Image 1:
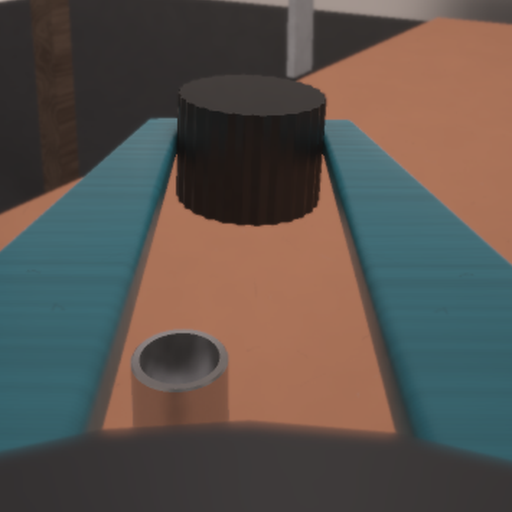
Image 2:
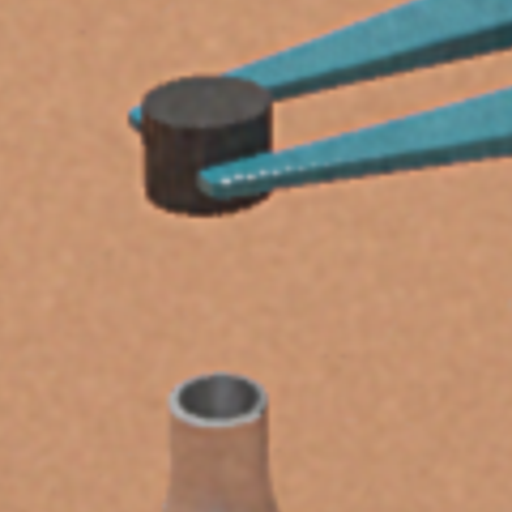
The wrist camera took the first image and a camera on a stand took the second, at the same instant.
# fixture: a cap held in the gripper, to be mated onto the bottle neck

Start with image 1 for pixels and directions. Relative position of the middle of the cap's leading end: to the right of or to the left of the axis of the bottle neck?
right
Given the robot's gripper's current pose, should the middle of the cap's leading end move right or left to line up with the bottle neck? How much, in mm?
left, 14 mm
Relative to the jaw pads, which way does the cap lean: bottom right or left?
left
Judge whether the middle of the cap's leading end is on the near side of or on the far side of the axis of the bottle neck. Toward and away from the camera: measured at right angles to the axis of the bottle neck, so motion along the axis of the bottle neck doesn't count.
near side
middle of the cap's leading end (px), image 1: (247, 193)
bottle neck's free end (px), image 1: (179, 357)
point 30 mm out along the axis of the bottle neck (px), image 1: (176, 232)
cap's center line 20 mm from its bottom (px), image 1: (252, 95)
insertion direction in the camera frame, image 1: [0.00, 0.97, 0.26]
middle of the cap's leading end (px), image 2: (209, 188)
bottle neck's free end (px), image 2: (218, 397)
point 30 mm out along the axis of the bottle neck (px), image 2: (217, 273)
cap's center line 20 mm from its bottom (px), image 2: (206, 102)
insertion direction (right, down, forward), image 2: [-0.01, 0.94, 0.34]
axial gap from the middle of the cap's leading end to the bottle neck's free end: 42 mm
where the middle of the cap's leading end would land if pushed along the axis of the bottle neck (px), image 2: (212, 358)
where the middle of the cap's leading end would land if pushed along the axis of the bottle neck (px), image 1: (246, 376)
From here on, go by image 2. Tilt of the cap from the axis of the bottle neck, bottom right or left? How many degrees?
right, 1 degree
